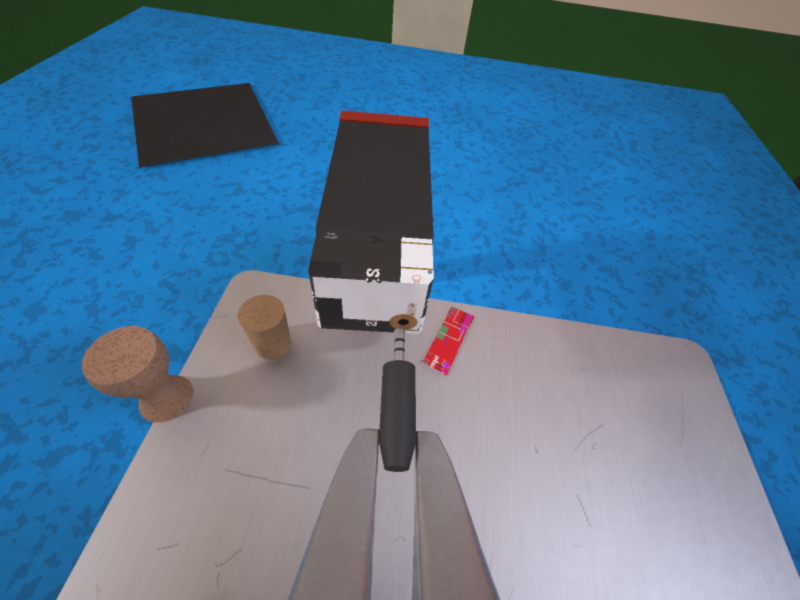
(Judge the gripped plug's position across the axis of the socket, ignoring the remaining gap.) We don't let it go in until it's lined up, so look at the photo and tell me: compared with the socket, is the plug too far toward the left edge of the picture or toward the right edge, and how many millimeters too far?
Toward the left edge, 1.1 mm
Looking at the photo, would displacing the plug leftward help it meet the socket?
No
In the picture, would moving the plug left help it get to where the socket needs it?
No
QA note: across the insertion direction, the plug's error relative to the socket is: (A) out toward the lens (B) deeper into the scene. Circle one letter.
B
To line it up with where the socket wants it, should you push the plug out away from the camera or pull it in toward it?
Pull in
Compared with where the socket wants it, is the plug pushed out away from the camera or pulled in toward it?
Pushed out
